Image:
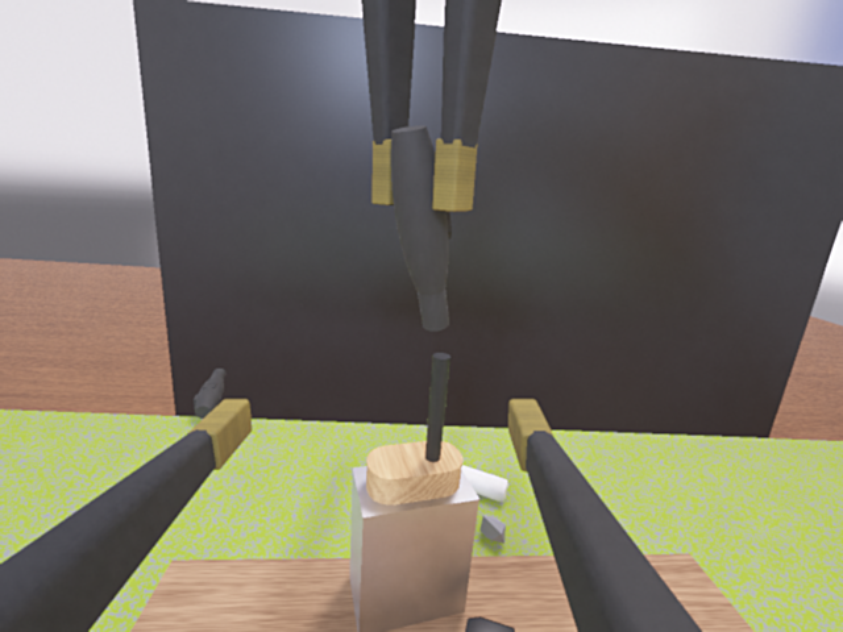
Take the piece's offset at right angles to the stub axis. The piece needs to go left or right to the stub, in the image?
Right
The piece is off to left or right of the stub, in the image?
Left
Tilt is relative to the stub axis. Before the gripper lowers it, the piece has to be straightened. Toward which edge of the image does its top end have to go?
Right
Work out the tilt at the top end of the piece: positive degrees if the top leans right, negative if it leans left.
-11°
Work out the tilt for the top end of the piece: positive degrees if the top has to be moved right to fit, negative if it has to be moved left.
+11°
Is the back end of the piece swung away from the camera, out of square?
No
